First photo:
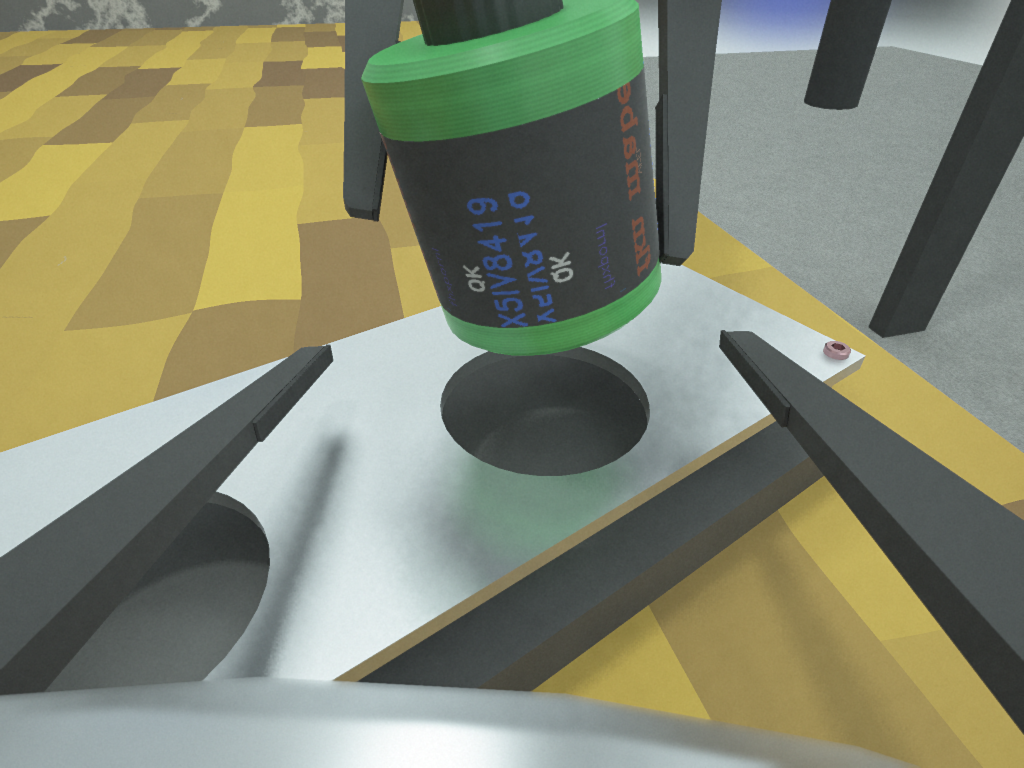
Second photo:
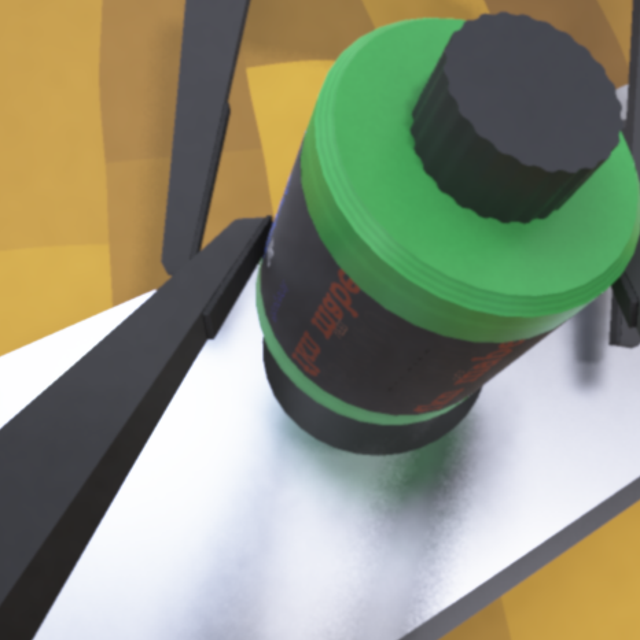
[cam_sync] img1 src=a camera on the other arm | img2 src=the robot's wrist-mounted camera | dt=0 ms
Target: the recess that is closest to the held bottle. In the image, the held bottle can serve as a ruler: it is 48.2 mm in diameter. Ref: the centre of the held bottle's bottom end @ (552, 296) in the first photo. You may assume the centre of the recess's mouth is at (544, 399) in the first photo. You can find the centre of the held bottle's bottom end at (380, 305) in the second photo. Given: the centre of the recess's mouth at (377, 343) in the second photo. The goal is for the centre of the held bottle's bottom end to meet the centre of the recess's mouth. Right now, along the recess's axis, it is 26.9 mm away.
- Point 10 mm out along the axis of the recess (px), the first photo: (546, 367)
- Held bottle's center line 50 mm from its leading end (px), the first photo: (498, 47)
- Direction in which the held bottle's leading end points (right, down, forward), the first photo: [0.22, 0.77, 0.60]
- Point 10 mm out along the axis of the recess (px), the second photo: (380, 324)
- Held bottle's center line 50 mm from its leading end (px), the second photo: (485, 159)
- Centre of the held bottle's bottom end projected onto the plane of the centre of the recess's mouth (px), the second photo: (371, 357)
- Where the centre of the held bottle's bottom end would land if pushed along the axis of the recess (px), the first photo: (547, 390)
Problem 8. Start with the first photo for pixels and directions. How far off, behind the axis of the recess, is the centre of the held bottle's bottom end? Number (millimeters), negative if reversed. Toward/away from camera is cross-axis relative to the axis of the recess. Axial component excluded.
4
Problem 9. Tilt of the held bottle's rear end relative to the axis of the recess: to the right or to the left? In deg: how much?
Left, 13°
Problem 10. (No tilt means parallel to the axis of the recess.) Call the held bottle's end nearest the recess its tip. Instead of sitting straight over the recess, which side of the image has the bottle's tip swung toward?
Right
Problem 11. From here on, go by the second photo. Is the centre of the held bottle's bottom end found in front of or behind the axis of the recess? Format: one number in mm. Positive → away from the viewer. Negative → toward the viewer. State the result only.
-4
